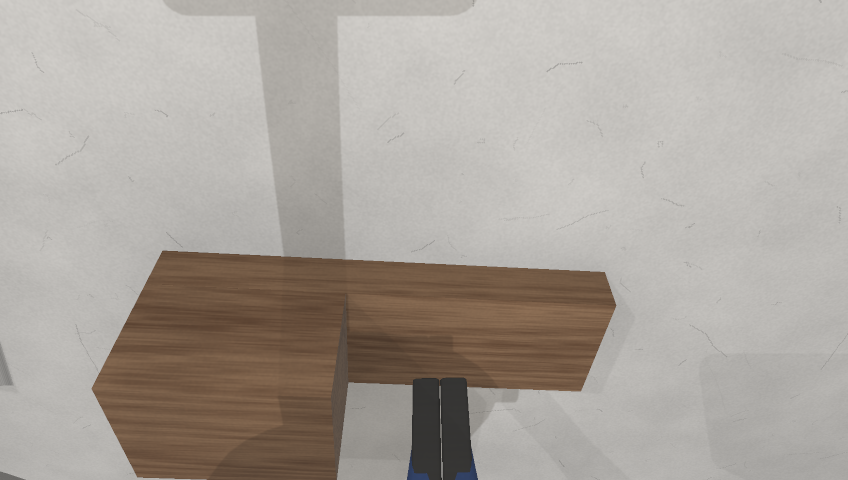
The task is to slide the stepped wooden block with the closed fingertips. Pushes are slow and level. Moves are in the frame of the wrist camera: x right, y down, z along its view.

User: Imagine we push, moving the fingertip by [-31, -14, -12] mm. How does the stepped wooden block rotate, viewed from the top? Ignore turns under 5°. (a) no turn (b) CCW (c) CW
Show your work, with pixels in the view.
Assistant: The push goes from [439, 389] to [298, 340].
In the view, it goes mostly left.
The center of mass is at [316, 353]. Projected to the push's height, it's at [309, 393].
The push's line passes above the center of mass.
Pushing left, above the center of mass, turns it counterclockwise.
Answer: b
